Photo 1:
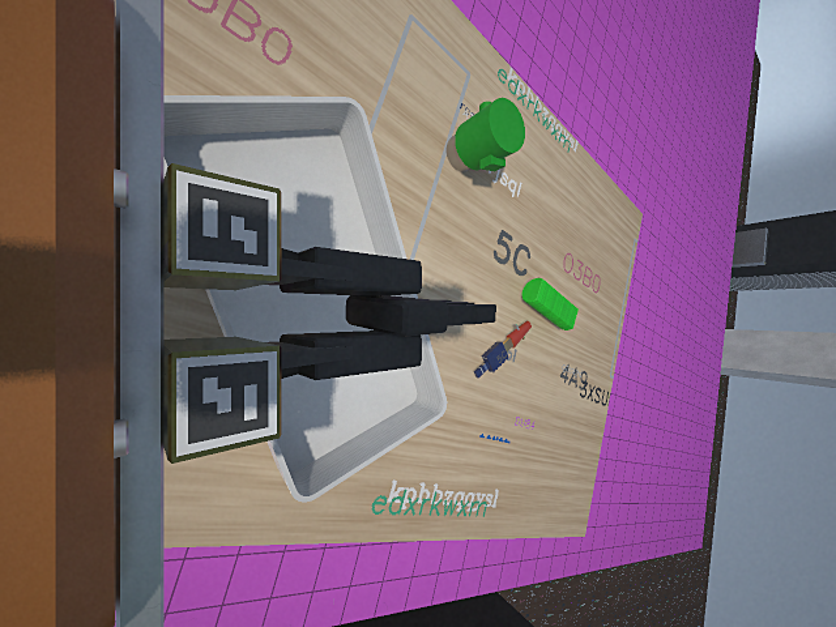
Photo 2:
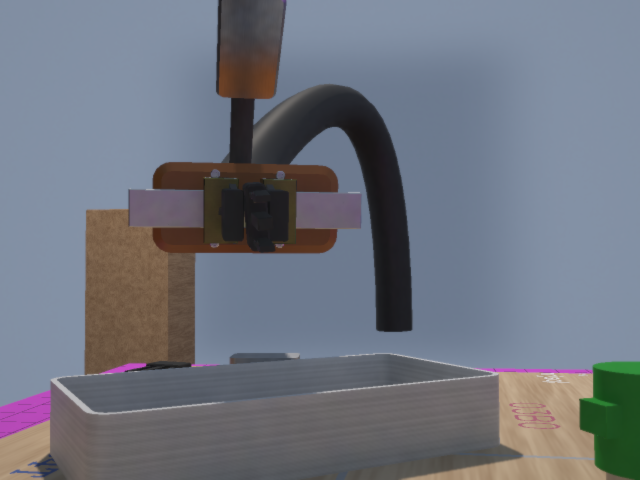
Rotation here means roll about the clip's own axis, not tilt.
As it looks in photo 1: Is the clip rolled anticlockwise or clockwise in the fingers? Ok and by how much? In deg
Clockwise, 6°
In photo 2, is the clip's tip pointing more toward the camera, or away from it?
Toward
